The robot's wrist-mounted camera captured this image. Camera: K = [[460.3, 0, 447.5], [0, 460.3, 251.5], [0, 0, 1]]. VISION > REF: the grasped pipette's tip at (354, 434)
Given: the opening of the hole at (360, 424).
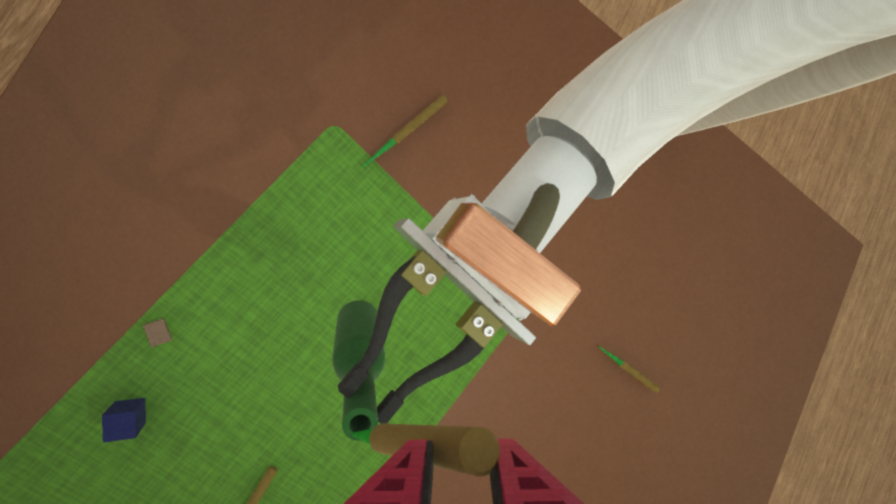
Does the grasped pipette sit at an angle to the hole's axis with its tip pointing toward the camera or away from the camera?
away
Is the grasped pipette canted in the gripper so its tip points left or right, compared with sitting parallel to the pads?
left
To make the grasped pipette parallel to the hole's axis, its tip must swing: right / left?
right
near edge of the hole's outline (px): (360, 414)
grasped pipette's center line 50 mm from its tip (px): (384, 438)
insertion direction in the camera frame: [-0.19, -0.17, 0.97]
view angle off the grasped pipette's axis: 13 degrees
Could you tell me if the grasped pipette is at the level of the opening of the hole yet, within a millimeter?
no
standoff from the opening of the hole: 6.9 mm
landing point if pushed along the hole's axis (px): (354, 426)
